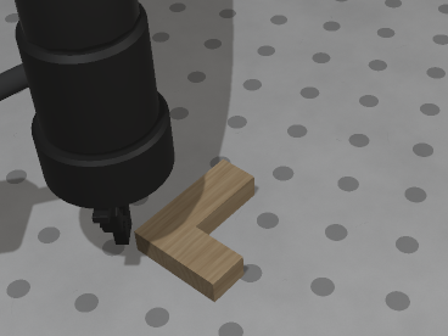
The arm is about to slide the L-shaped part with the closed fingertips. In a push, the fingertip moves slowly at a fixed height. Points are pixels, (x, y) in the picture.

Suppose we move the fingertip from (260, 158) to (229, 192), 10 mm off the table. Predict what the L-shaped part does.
It slides along with almost no turn.
